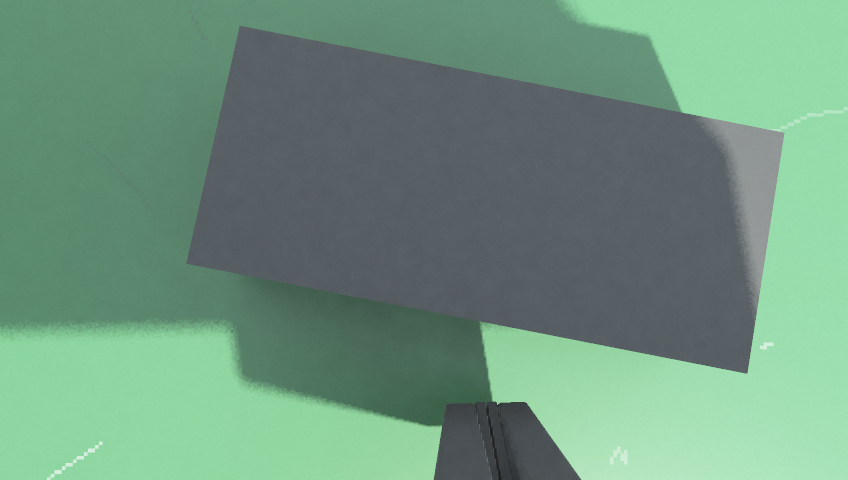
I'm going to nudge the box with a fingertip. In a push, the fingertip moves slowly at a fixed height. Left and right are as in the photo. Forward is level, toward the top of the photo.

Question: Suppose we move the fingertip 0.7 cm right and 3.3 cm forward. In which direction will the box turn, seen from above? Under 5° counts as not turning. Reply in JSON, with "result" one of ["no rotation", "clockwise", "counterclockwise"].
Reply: {"result": "counterclockwise"}
